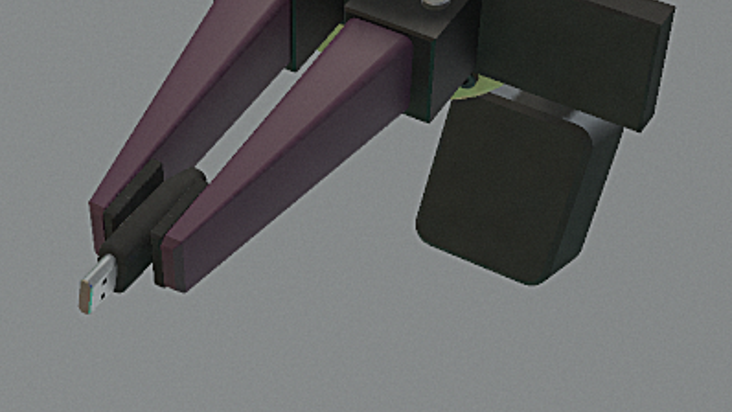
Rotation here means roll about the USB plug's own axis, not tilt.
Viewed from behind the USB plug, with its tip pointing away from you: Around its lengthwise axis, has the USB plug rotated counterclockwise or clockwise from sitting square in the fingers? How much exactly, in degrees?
8.9° counterclockwise

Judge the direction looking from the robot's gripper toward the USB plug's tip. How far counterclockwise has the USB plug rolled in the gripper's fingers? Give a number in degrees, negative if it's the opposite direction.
8.9
